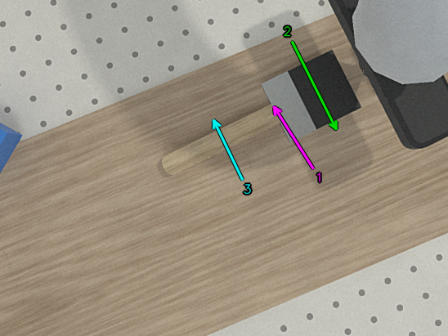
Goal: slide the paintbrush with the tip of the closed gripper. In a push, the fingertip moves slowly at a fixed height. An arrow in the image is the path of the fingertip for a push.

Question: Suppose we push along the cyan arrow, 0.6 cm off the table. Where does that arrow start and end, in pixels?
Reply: From [242, 179] to [213, 120]

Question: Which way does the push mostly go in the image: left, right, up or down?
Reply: up

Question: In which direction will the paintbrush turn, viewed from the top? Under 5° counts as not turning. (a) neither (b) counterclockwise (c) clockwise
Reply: c
